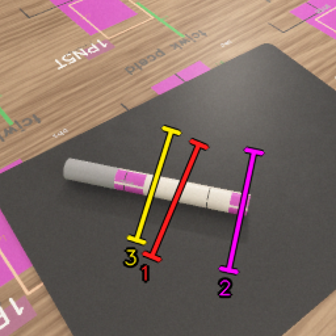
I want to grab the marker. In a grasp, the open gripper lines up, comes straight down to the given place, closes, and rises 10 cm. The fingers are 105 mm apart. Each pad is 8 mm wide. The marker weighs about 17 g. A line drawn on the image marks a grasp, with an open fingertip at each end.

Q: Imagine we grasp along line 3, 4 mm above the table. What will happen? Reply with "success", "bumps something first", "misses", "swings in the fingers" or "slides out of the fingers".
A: success
